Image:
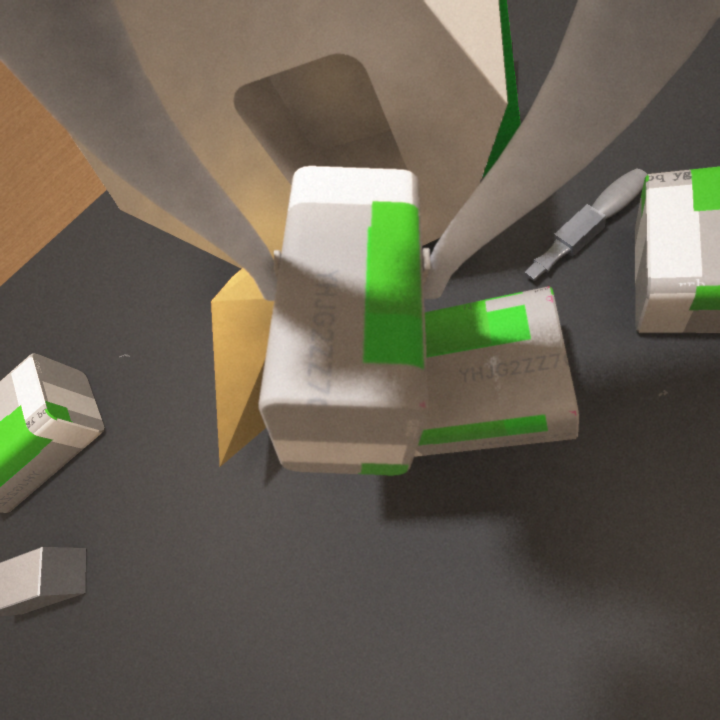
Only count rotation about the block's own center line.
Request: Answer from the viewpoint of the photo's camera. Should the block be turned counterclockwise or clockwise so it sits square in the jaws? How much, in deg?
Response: Counterclockwise, 1°
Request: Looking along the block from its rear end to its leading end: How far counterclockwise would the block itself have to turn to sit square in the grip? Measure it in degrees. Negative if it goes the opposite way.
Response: 1
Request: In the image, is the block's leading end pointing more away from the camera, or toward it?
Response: Away
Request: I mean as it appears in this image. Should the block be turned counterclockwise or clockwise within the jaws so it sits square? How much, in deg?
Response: Counterclockwise, 1°
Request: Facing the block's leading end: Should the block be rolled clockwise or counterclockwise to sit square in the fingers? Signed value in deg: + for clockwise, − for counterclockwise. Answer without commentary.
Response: 1
